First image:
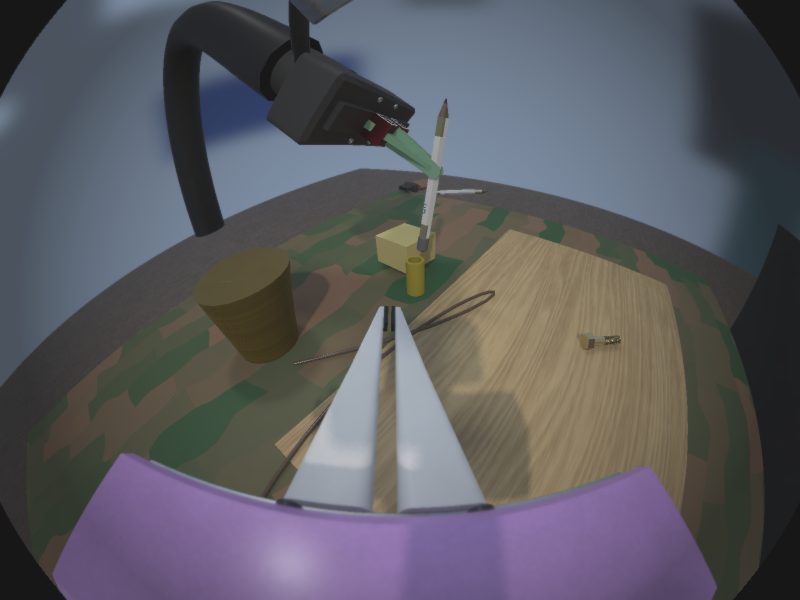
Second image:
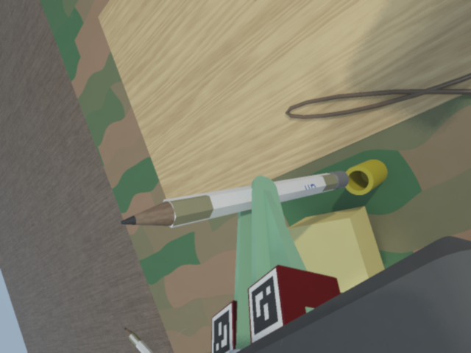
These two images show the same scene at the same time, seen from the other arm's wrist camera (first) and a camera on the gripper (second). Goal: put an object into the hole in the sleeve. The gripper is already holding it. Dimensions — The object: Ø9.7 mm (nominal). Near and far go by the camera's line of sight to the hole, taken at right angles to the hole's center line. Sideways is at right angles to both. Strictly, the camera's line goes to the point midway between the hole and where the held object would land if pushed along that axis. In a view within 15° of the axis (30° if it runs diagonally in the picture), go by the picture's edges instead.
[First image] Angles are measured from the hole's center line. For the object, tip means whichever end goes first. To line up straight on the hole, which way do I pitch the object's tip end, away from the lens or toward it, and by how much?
Away from the lens, 2°
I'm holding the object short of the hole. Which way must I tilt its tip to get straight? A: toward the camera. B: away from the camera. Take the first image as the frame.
B
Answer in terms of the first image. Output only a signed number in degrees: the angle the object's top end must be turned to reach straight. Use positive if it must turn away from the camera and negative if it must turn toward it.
-2
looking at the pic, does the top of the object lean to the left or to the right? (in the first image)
right
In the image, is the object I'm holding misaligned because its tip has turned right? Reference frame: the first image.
No
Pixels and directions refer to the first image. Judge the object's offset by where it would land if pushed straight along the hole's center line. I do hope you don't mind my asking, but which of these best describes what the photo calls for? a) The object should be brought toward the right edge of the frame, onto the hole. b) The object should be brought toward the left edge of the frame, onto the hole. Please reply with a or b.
b
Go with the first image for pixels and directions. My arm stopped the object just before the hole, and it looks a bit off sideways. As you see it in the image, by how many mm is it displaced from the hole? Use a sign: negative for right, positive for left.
-6.4 mm
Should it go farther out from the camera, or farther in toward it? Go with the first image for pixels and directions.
Farther in toward the camera, 1.4 mm.
